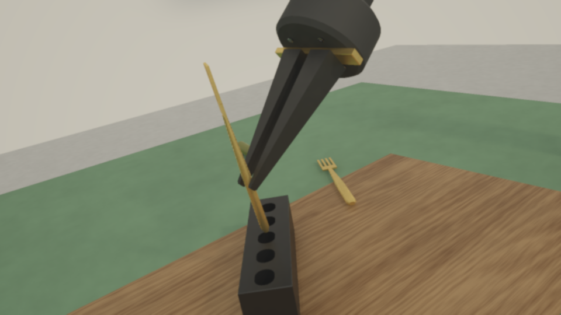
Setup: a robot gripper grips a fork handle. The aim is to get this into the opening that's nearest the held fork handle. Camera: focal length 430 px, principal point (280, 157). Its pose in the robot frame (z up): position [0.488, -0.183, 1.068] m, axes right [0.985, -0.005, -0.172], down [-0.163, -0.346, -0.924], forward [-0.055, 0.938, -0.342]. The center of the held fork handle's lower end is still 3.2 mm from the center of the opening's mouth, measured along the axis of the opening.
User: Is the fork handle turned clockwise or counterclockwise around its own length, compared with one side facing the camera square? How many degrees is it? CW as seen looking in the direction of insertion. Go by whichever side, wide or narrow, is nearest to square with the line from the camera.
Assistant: Can't tell exactly from this view: probably between 18° clockwise and 18° counterclockwise. I'd look again from closer, or from another side.

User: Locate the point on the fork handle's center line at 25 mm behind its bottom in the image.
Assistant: (256, 204)

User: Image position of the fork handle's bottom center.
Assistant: (266, 230)

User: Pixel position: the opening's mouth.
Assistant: (266, 237)

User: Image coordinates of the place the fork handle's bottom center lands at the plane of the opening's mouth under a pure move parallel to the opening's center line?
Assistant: (266, 233)

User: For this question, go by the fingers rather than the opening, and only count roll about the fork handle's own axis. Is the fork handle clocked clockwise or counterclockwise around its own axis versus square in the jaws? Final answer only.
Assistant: Clockwise

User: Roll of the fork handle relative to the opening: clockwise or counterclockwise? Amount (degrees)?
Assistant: Unclear from this view: probably between 6° clockwise and 29° counterclockwise. I'd look again from closer, or from another side.

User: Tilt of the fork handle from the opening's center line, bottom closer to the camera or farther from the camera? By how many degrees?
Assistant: 2° farther

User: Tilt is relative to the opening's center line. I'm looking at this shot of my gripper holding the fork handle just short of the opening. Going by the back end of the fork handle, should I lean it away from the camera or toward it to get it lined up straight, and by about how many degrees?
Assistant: Away from the camera, 2°

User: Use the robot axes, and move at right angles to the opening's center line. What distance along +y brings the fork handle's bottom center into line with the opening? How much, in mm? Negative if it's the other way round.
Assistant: -5.5

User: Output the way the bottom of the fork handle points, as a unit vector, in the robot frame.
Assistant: [0.11, 0.06, -0.99]

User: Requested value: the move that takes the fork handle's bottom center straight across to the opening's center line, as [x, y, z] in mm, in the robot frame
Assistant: [-0.1, -5.5, 0.0]

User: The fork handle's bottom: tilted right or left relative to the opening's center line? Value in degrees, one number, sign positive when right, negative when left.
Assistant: 7

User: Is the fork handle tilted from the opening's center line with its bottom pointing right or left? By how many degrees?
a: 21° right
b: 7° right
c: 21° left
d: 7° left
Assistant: b

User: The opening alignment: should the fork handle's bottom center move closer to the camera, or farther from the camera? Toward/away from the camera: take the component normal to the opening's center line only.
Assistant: Closer

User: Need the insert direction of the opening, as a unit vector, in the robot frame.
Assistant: [0.00, 0.00, -1.00]
